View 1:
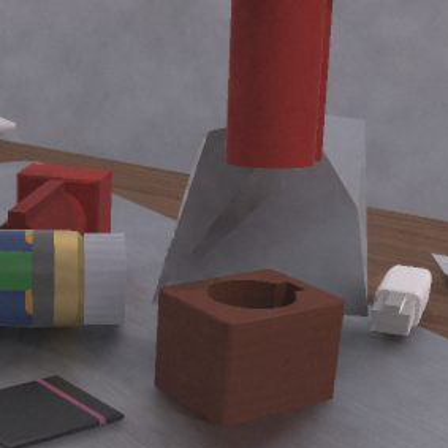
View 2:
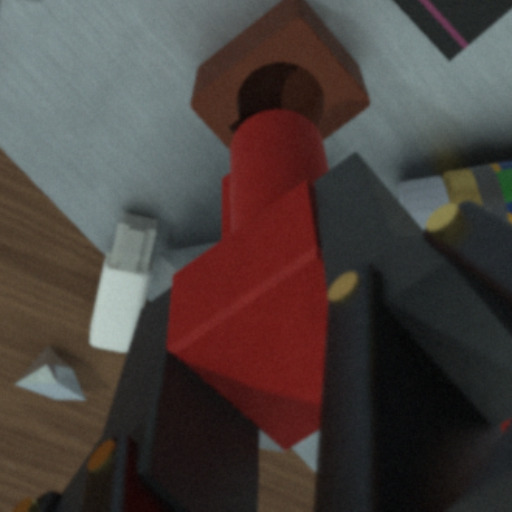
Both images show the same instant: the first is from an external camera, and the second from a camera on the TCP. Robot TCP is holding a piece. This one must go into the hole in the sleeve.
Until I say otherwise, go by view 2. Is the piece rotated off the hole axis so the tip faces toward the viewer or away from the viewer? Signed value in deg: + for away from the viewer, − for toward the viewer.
-5

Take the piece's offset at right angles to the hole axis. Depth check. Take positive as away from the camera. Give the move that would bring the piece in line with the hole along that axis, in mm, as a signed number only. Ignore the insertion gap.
+2

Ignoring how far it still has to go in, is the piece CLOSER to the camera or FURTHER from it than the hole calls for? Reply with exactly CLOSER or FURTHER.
CLOSER
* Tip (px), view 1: [269, 162]
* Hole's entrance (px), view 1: [251, 293]
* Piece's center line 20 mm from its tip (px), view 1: [274, 74]
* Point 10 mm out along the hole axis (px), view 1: [254, 255]
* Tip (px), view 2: [277, 151]
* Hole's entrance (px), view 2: [280, 103]
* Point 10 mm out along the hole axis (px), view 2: [281, 118]
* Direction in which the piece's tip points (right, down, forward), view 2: [-0.06, -0.43, 0.90]
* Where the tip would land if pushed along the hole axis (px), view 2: [274, 98]
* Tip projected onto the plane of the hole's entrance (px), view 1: [257, 296]

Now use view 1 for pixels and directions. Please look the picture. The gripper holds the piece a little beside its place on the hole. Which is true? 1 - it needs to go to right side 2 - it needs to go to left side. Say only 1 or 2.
2

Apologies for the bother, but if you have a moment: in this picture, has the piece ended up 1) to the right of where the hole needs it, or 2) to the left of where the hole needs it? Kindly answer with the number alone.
1
